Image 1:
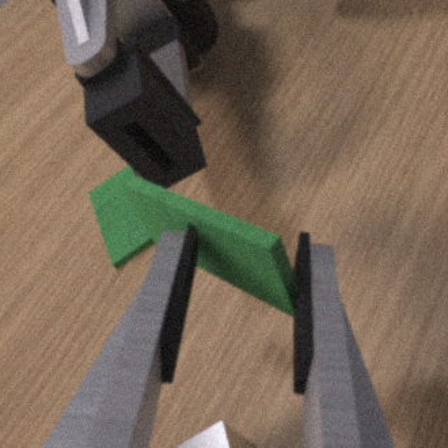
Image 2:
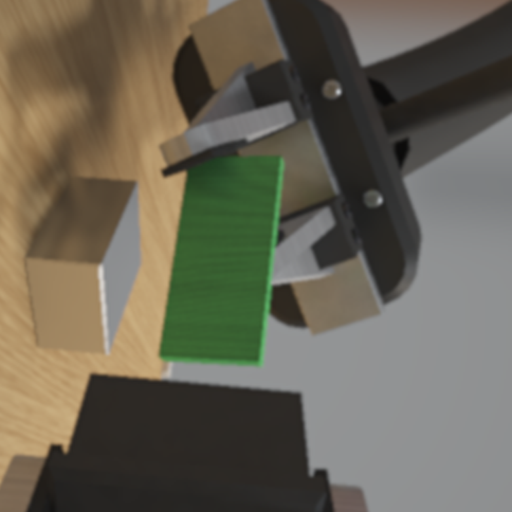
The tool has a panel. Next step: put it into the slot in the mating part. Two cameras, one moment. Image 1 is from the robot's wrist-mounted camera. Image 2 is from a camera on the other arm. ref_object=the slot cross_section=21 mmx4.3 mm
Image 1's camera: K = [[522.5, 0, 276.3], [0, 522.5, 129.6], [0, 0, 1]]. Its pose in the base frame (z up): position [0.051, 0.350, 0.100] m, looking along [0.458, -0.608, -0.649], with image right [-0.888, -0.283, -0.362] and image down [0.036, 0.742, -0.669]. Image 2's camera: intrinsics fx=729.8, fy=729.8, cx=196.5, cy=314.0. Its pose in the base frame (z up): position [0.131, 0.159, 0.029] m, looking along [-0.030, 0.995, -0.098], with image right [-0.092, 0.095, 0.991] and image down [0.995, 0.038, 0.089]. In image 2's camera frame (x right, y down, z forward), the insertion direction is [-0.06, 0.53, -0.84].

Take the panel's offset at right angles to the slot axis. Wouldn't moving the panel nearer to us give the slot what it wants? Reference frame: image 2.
Yes
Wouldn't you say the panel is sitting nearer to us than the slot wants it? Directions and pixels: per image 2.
No
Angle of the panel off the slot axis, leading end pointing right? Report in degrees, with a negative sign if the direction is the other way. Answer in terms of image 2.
-3
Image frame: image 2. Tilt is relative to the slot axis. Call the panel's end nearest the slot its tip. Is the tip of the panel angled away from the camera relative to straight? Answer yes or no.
yes
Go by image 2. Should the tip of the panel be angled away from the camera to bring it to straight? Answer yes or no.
no
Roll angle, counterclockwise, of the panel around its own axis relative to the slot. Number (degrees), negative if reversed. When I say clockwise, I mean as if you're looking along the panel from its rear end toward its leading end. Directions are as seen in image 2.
-15
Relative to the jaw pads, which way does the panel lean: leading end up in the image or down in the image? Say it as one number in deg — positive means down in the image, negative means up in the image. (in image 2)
48
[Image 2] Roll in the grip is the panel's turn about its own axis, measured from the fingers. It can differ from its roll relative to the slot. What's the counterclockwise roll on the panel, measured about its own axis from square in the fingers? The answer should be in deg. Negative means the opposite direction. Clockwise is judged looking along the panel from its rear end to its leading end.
32
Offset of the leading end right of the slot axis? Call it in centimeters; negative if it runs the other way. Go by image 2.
0.2
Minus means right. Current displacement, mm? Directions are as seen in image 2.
-2 mm
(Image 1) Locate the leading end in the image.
(144, 211)
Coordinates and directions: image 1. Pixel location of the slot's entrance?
(151, 147)
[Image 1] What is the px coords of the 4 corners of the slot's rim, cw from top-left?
(121, 128), (135, 120), (178, 165), (165, 173)
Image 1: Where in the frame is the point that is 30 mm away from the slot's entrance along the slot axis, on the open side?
(167, 235)
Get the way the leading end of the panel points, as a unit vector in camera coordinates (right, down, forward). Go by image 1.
[-0.76, -0.18, 0.63]
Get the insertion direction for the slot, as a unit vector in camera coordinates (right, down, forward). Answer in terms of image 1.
[-0.29, -0.64, 0.71]
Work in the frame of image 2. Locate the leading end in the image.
(209, 361)
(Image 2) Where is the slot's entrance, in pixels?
(192, 420)
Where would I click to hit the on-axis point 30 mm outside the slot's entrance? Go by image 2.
(201, 320)
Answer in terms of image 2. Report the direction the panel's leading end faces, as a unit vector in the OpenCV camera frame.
[-0.13, 0.93, -0.33]
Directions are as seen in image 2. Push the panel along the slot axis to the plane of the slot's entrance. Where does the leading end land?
(204, 439)
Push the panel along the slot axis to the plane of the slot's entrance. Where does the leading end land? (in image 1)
(134, 149)
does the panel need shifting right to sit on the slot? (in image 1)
yes
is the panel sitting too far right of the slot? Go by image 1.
no
